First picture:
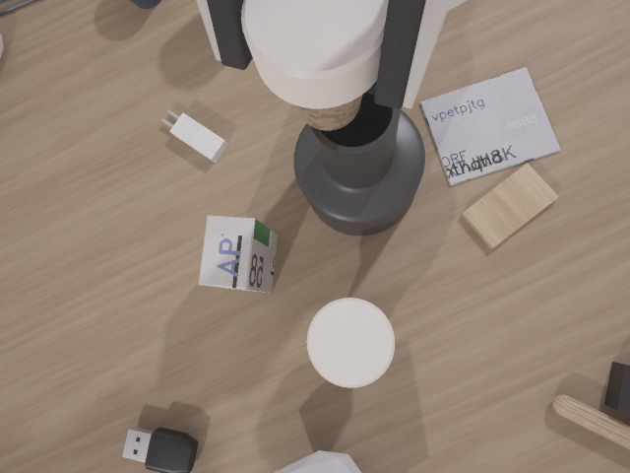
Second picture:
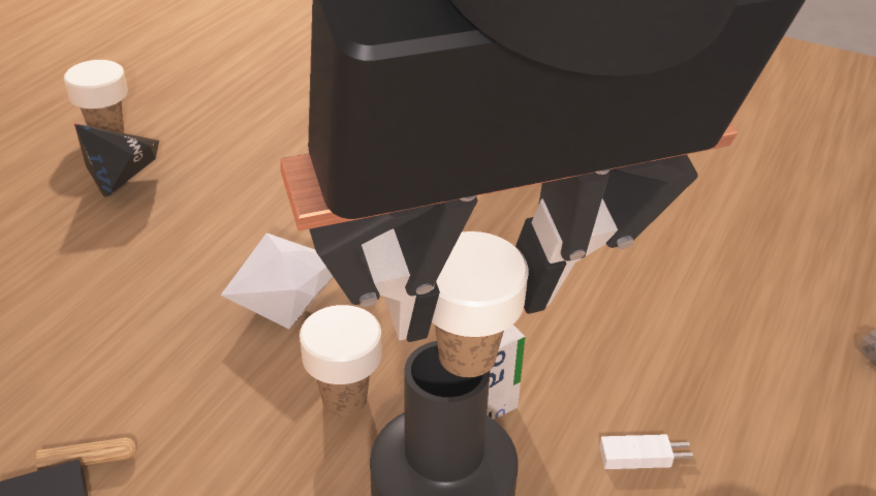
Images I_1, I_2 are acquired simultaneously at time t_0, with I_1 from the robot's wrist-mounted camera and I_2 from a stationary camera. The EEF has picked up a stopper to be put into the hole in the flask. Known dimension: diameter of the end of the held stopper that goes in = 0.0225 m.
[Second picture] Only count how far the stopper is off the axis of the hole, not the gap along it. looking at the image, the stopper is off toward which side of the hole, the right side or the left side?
the right side
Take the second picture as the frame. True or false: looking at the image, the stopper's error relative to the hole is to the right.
True
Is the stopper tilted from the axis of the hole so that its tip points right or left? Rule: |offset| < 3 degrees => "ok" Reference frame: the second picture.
ok
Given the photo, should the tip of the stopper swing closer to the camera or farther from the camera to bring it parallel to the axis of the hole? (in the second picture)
Closer
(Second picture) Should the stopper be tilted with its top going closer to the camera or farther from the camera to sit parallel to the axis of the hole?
Farther
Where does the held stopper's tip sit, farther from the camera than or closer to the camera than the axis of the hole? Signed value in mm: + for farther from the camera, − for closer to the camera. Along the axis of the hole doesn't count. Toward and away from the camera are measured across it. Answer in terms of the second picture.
3
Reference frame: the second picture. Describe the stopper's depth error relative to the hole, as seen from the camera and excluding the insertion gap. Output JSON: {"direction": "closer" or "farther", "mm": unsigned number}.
{"direction": "farther", "mm": 3}
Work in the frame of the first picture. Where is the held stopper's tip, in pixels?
[328, 101]
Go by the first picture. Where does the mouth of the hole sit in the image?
[353, 109]
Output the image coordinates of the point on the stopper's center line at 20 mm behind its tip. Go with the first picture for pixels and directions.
[323, 60]
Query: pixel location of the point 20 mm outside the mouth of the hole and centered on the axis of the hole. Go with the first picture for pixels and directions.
[350, 75]
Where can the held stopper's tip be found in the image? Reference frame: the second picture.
[467, 355]
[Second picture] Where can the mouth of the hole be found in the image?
[447, 370]
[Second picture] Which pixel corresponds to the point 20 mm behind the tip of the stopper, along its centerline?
[470, 311]
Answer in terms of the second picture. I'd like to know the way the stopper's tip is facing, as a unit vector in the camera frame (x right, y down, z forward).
[-0.03, 0.74, 0.67]
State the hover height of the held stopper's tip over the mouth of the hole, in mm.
4
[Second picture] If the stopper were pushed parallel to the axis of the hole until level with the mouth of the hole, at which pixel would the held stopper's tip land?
[466, 363]
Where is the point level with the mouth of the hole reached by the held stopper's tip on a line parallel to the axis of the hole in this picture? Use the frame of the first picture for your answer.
[330, 106]
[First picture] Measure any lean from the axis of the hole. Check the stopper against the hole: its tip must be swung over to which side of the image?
Right
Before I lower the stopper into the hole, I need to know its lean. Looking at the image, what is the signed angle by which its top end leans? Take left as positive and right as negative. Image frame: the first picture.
-2°
